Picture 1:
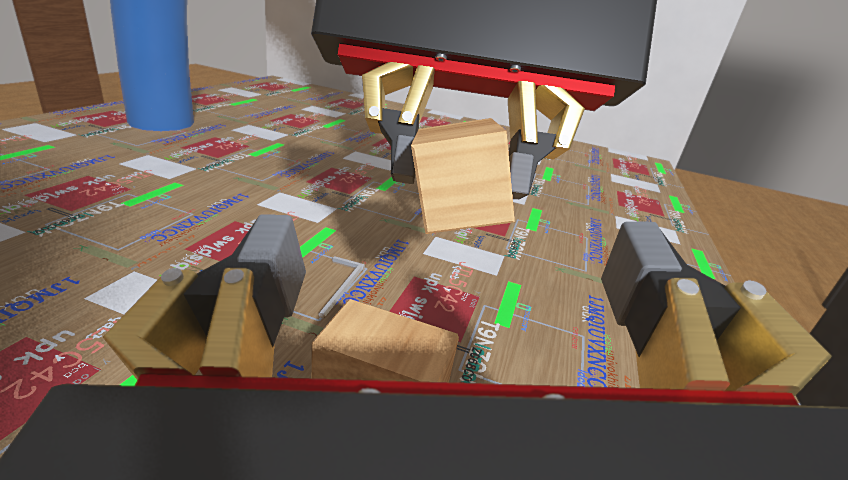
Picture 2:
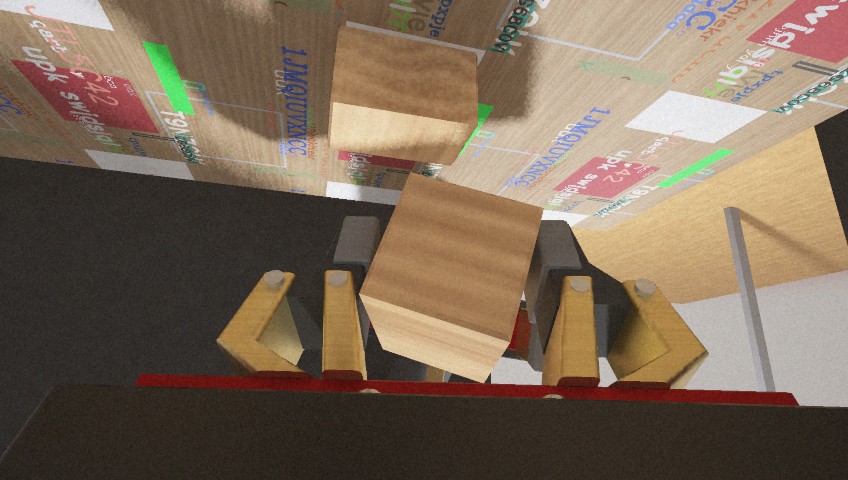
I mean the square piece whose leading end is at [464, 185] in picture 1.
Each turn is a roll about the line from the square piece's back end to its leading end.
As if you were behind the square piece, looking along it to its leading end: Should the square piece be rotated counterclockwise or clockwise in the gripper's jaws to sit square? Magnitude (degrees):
Counterclockwise, 16.9°
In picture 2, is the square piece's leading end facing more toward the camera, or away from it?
Away
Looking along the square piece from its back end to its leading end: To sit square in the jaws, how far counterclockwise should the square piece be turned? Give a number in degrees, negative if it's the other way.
16.9
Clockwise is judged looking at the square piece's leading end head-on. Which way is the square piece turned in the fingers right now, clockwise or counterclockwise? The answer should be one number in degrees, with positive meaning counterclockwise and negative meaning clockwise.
16.9
